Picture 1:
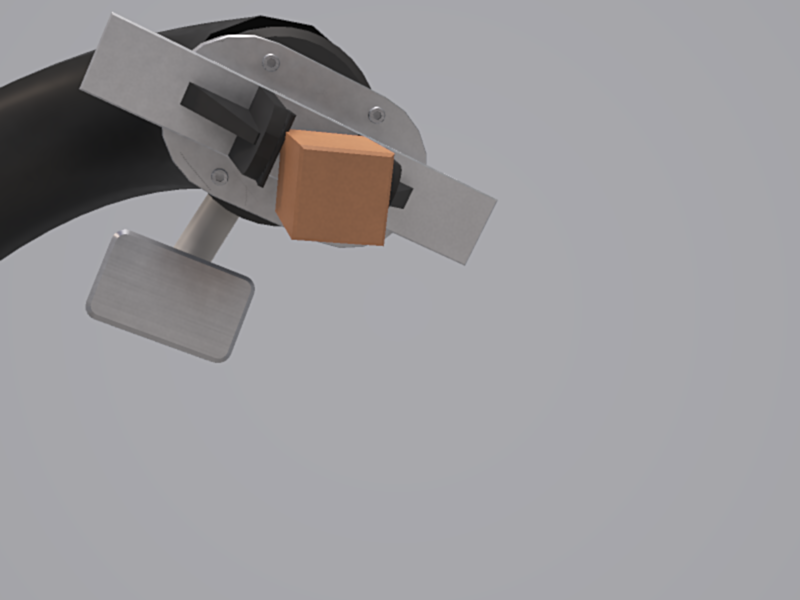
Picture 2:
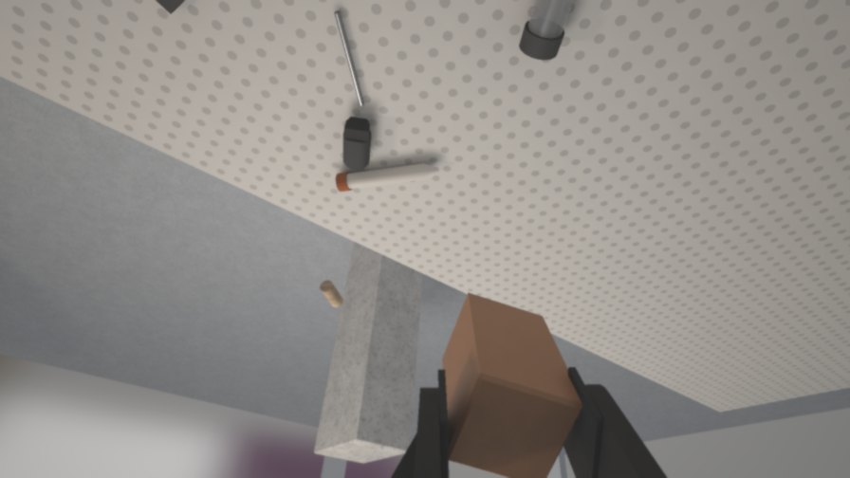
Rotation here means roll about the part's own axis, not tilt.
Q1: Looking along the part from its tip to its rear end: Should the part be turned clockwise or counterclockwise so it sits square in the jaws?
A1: Clockwise
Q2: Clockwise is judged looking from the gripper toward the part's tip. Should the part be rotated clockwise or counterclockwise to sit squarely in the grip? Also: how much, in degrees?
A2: Counterclockwise, 20°
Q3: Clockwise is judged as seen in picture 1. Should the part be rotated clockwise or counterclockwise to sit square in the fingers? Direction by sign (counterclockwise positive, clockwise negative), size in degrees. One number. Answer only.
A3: -20
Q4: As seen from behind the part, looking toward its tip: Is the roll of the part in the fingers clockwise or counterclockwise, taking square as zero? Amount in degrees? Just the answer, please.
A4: Clockwise, 20°
